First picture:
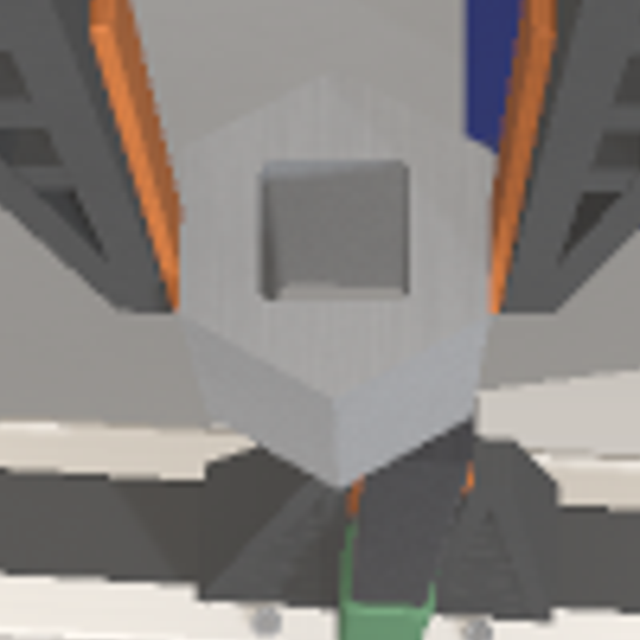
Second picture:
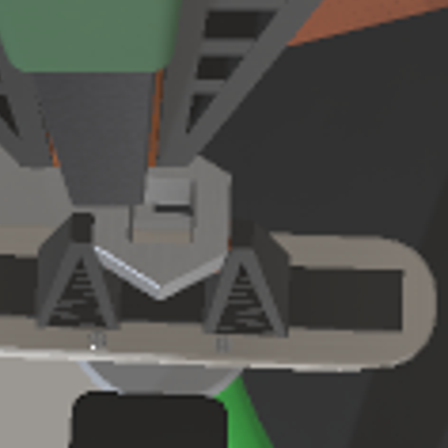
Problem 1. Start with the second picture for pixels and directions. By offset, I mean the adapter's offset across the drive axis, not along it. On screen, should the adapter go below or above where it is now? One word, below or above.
above
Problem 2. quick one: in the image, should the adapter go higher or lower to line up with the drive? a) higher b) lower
a
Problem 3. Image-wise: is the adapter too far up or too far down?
Too far down
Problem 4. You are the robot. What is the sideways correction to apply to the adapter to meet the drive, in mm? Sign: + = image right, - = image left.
-7.8 mm
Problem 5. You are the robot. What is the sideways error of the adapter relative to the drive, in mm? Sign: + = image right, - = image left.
+7.8 mm
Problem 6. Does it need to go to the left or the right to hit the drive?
left
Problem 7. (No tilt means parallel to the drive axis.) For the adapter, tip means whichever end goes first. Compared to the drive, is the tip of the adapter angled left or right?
Left.
